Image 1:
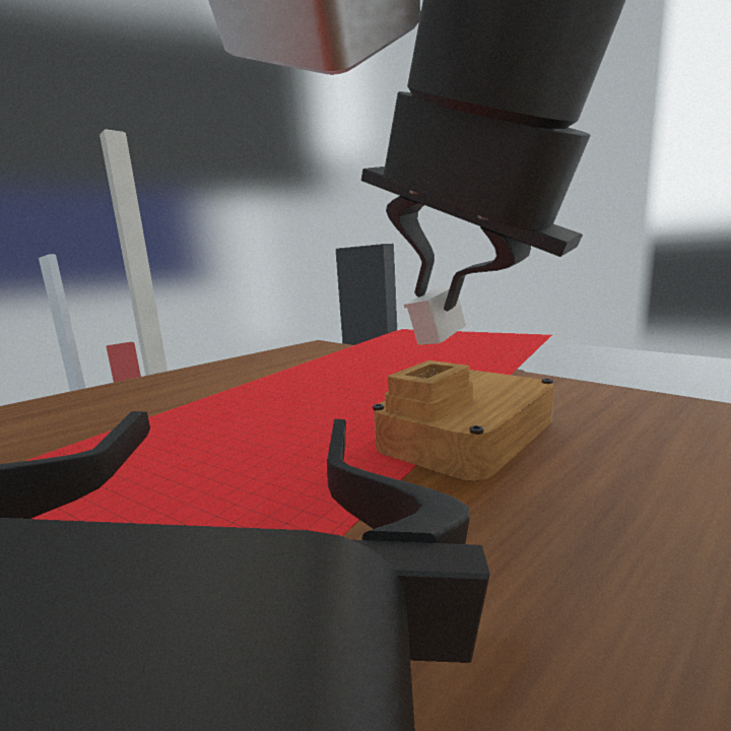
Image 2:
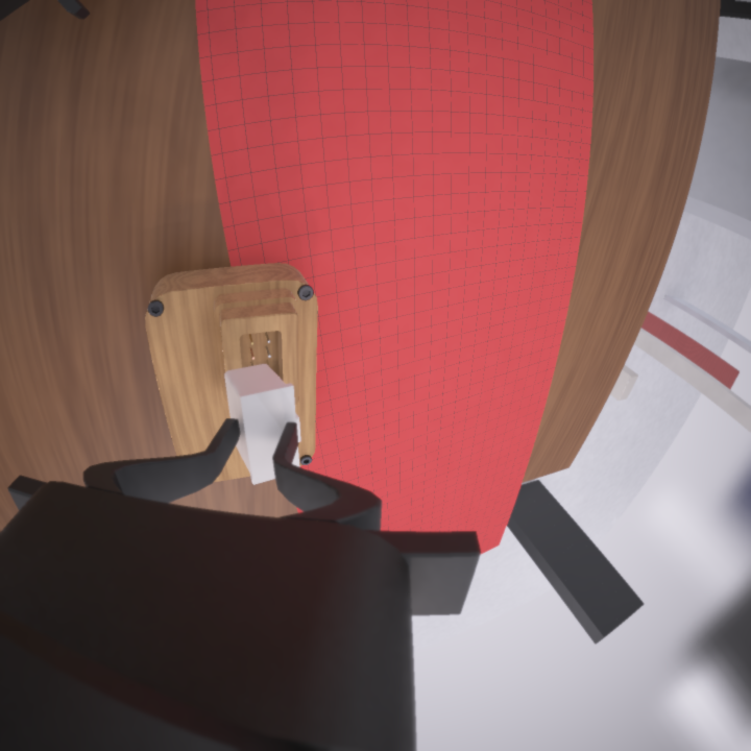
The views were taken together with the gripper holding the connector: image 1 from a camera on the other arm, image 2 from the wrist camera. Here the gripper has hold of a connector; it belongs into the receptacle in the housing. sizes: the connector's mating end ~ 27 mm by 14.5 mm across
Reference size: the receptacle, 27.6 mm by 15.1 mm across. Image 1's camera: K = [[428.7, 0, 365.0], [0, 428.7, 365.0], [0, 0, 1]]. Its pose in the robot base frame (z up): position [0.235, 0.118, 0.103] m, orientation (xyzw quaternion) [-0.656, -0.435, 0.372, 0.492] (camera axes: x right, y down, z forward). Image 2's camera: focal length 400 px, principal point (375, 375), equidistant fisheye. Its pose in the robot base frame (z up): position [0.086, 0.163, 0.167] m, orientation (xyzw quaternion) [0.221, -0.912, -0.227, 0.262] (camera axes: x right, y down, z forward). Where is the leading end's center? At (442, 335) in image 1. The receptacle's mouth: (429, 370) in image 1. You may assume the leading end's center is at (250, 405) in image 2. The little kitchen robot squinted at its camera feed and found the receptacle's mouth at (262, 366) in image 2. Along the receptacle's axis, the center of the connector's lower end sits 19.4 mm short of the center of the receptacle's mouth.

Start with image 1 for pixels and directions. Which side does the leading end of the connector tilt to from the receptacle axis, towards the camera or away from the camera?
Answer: Away

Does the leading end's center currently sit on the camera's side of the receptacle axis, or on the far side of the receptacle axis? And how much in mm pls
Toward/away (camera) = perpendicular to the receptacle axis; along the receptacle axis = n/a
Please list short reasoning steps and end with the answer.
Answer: Image 1: leading end at (442, 335), receptacle at (429, 370)
Image 2: leading end at (250, 405), receptacle at (262, 366)
Let g be the gap along the axis, d the offset away from image 1's camera, and s the offset to the right in image 1
s ≈ 7.2 mm
In image 1 it looks 18.2 mm out along the axis: 0.97 g + 0.26 d = 18.2
In image 2 it looks 11.1 mm out along the axis: 0.53 g + 0.78 d + 0.32 s = 11.1
Solving: g = 19.2 mm, d = -1.8 mm
Answer: 1.8 mm to the camera's side

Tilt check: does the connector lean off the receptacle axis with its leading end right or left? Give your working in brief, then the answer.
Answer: Leading end at (442, 335)
20 mm back along its center line: (432, 298)
If it were straight, that would be at (441, 296)
The difference has a component of 9.4 px left
At about 2.0 px/mm, that's 9.4 / 2.0 = 4.7 mm
Its rear end leans asin(4.7 / 20) = 14° that way, so its leading end points right
Answer: Right

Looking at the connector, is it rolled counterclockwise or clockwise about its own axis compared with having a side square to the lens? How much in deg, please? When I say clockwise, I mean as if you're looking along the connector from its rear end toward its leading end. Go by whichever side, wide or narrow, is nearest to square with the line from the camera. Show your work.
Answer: Across its leading end, its midline runs from (431, 336) to (454, 333)
Square to the camera, that would run from (428, 338) to (456, 331)
So it's rolled about 36° clockwise
Answer: 36° clockwise

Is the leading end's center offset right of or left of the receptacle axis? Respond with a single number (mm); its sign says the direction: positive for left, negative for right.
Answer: -7.2
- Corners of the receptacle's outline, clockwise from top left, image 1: (402, 374), (431, 363), (454, 366), (426, 378)
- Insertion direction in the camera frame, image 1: [0.06, 0.97, 0.24]
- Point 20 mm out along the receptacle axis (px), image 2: (271, 398)
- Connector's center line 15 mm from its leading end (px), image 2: (264, 426)
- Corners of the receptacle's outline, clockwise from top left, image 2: (239, 335), (281, 330), (283, 394), (245, 399)
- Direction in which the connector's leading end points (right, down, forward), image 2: [-0.53, -0.34, 0.78]
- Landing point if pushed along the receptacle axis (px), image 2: (243, 374)
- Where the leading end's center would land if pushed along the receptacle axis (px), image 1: (443, 371)

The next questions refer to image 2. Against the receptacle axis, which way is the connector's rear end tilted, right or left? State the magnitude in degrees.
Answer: 11° right

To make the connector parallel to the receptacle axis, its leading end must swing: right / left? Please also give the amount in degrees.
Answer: 11° right
